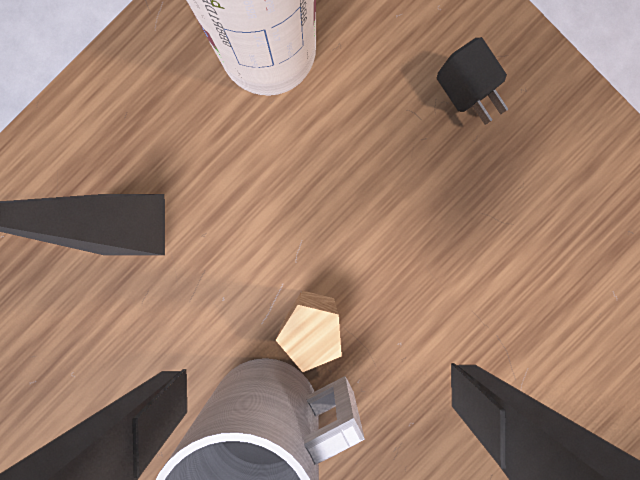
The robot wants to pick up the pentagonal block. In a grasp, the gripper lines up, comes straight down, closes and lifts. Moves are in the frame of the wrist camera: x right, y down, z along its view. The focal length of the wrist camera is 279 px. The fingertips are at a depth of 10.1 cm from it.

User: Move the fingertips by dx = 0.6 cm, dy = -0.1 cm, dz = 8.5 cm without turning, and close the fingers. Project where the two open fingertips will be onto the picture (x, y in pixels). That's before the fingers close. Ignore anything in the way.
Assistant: [257, 319] and [400, 316]

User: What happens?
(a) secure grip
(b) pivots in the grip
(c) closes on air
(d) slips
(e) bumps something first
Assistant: a
